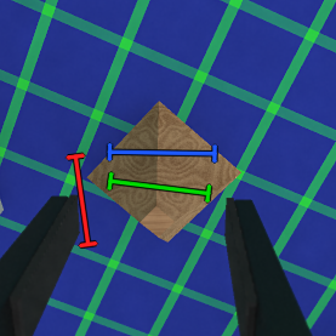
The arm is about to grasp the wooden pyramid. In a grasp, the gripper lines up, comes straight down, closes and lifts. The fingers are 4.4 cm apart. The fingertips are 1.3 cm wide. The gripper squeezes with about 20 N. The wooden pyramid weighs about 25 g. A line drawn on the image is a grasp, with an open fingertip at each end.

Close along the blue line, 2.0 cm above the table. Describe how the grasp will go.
It slips out of the fingers as they lift.
